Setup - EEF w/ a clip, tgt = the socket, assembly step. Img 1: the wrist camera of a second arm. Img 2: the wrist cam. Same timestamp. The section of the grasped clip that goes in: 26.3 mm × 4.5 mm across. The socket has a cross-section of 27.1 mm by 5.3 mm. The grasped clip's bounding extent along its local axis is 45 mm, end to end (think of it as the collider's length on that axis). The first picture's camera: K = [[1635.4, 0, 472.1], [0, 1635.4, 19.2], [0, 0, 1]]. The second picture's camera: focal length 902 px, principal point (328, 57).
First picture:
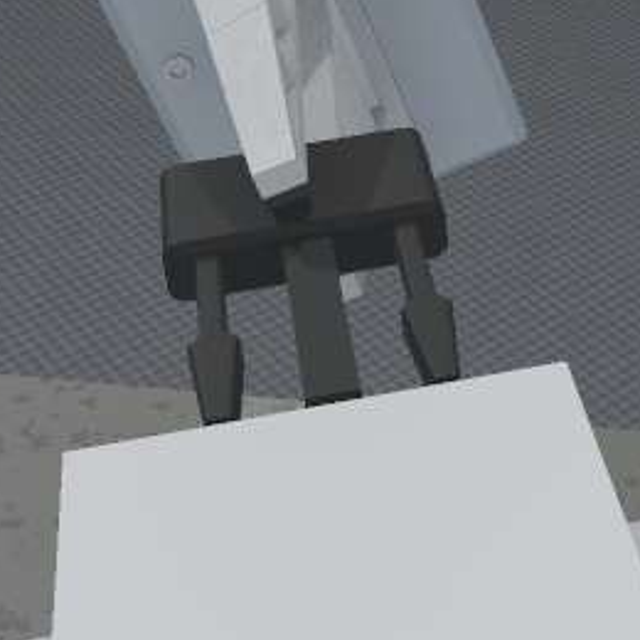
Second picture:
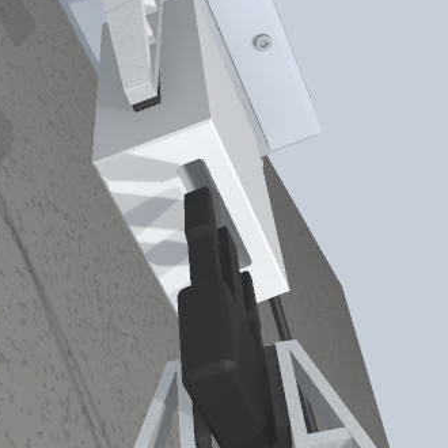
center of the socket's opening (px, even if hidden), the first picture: (346, 459)
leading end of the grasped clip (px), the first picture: (336, 416)
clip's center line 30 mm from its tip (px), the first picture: (305, 238)
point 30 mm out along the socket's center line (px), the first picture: (314, 267)
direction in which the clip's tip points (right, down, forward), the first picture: [0.19, 0.43, -0.88]
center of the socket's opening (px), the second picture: (215, 217)
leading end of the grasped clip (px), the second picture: (219, 238)
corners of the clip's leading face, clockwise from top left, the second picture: (183, 194), (207, 185), (252, 279), (230, 288)
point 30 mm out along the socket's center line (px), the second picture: (230, 332)
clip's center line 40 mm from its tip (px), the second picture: (241, 415)
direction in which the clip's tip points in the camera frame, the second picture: [-0.18, -0.46, 0.87]
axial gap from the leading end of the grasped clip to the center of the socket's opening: 6 mm
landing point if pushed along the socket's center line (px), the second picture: (216, 218)
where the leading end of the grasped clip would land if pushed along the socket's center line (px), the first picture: (343, 459)
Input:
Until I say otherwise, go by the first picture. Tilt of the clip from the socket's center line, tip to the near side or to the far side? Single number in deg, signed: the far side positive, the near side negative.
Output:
0
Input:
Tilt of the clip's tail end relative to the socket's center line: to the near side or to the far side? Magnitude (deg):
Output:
0 deg
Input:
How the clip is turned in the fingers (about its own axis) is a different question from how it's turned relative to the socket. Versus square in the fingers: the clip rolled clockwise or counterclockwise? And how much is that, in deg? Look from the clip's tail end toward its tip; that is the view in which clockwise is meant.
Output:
counterclockwise, 15 deg
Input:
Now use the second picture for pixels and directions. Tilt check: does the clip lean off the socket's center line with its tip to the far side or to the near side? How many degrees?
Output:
0 deg
